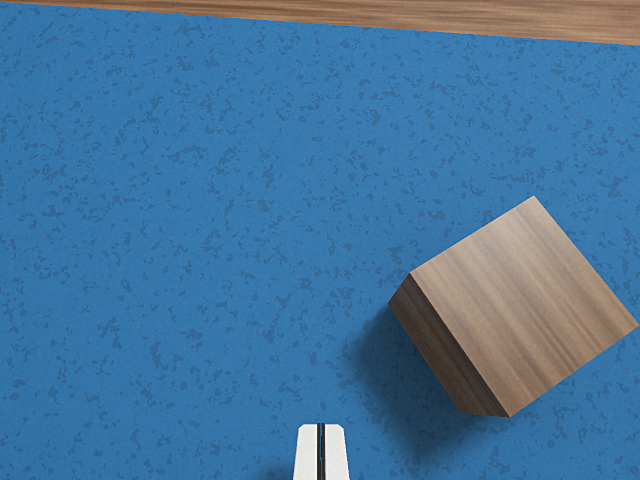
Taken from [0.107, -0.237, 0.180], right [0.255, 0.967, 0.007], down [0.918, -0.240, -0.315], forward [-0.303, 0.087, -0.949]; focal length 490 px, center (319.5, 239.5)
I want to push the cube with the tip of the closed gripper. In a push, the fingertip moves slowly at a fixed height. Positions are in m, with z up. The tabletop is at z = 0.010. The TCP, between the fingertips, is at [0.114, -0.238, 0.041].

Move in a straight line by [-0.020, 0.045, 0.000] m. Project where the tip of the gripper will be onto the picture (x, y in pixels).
[454, 316]

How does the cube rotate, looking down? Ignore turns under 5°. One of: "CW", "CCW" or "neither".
CW
